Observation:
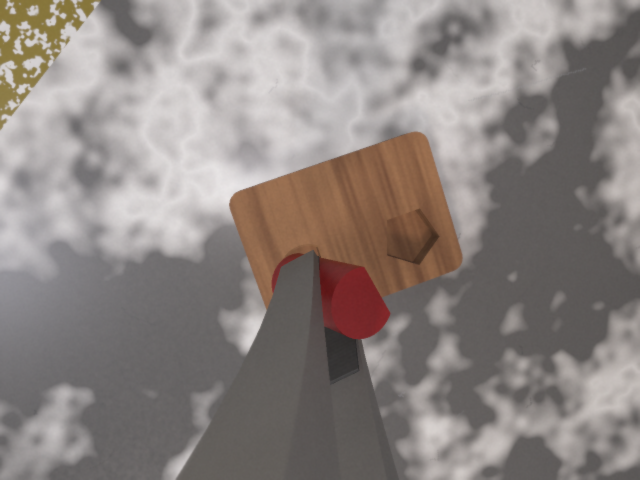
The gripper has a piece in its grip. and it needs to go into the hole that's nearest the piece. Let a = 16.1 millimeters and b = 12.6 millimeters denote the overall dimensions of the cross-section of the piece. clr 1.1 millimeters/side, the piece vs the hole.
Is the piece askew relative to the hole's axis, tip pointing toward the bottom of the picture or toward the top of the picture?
down
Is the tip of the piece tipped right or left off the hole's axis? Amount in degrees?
21° left
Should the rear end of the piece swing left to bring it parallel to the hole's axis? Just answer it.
yes
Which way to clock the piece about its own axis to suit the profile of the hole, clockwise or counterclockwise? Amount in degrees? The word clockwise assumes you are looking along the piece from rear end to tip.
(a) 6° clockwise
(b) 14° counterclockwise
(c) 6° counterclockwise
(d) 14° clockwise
d
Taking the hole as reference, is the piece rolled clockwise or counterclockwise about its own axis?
counterclockwise
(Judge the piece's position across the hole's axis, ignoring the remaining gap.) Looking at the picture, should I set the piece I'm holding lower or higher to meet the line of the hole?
lower
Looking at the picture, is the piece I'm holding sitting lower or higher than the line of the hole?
higher
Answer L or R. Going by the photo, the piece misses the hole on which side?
L
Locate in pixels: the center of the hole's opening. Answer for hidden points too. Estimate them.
(308, 273)
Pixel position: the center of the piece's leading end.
(298, 282)
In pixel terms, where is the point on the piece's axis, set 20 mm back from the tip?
(334, 293)
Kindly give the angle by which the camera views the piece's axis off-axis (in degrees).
27
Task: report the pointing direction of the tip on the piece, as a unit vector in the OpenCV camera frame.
[-0.47, -0.07, 0.88]
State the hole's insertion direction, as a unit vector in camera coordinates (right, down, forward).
[-0.13, -0.11, 0.98]
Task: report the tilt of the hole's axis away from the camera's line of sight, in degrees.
12
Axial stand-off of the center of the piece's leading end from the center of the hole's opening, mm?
Can't tell exactly from nearly end-on: roughly 21 to 40 mm. A side view would settle it.
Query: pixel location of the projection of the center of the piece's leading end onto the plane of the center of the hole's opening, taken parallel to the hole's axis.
(290, 265)
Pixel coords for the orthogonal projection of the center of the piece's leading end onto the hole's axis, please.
(320, 291)
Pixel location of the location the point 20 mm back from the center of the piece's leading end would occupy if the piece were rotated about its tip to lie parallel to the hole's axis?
(306, 298)
